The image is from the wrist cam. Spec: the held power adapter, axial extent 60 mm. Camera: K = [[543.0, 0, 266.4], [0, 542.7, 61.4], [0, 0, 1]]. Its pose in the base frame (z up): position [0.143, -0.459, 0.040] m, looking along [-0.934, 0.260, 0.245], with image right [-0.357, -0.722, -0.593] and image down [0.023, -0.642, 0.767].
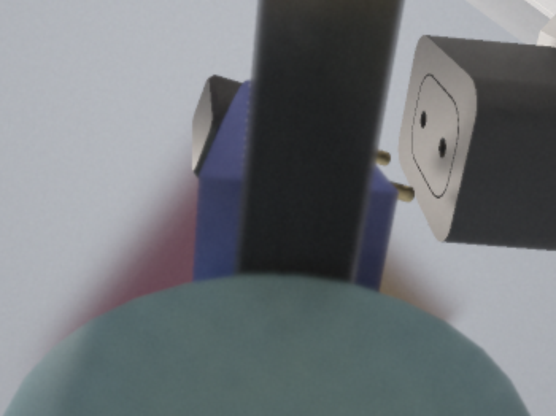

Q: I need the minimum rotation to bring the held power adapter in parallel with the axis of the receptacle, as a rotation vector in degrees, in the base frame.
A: [12, -11, 7]

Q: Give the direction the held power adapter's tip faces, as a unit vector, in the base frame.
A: [-0.55, -0.79, -0.26]

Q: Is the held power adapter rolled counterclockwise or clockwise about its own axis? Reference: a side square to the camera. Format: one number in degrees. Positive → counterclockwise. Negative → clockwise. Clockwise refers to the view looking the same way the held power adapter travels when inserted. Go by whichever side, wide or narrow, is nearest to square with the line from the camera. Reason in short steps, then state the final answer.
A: Across its tip, its midline runs from [396, 182] to [402, 170]
Square to the camera, that would run from [397, 183] to [400, 169]
So it's rolled about 25° clockwise
Final answer: -25

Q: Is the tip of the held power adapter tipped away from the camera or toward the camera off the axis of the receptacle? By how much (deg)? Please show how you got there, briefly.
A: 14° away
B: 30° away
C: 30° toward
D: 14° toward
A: If it were straight, the held power adapter would be seen about 74° from end-on
It's seen about 60° from end-on
Its tail end leans 74 - 60 = 14° toward the camera, so its tip points away from the camera
Final answer: A

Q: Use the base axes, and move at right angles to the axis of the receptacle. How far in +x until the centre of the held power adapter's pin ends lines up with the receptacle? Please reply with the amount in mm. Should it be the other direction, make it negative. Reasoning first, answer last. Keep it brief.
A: Move down in the image ≈ -13.3 mm, along [0.19, -0.61, 0.77]
Move away from the camera ≈ -1.5 mm, along [-0.91, 0.20, 0.38]
x: -13.3 × 0.19 + -1.5 × -0.91 = -1.2 mm
Final answer: -1.2

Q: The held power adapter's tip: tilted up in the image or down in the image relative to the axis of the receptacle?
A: down

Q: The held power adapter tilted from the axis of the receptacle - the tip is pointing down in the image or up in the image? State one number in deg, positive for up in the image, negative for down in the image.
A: -10

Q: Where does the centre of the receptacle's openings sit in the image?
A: [432, 132]

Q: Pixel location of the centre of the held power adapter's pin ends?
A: [399, 176]

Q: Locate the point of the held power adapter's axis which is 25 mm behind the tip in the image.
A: [321, 154]

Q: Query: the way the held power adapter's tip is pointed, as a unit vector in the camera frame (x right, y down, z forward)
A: [0.93, 0.29, 0.24]

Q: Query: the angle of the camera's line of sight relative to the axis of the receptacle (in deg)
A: 71°

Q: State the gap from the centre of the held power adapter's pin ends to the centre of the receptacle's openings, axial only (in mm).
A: 8.8 mm

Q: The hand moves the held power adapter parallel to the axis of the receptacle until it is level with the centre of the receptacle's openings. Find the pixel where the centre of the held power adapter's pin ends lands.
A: [428, 178]

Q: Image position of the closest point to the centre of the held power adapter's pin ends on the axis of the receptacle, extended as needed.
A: [402, 130]

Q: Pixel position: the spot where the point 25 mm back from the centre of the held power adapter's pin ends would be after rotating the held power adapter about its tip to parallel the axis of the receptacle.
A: [313, 169]
